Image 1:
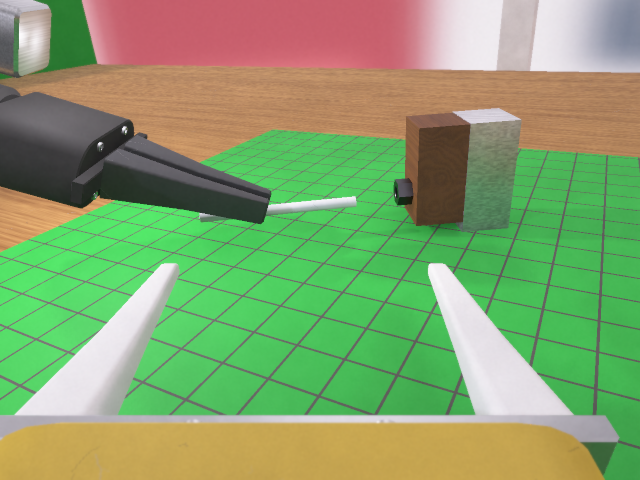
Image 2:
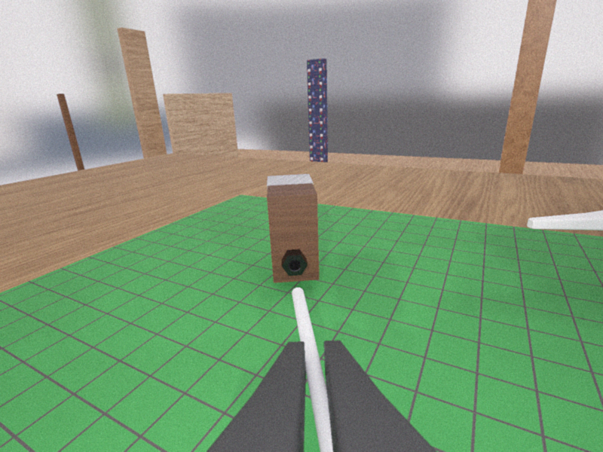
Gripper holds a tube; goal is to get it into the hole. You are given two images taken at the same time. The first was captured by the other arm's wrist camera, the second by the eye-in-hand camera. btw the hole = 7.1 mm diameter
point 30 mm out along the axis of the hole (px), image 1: (345,196)
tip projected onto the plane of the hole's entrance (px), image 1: (396,198)
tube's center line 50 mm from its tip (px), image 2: (311,360)

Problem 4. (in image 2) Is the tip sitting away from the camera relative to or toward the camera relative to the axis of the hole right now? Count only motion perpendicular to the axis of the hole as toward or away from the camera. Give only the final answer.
away

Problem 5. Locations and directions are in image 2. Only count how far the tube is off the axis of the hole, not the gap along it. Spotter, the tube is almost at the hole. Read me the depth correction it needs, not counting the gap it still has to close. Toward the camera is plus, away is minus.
+3.6 mm
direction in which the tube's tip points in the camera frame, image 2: [-0.12, -0.34, 0.93]
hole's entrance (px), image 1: (396,192)
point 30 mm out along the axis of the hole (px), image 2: (298,292)
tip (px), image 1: (355,201)
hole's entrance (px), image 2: (294,265)
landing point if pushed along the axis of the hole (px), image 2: (295,271)
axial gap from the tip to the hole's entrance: 24.1 mm
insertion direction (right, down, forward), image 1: [1.00, -0.09, 0.04]
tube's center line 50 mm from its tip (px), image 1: (270,210)
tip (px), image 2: (297,292)

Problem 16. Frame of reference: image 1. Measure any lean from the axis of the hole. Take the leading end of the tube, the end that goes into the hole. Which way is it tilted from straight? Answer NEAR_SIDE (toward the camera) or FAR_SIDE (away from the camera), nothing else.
FAR_SIDE

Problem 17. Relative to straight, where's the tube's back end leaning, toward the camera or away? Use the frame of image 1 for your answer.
It's leaning toward the camera.
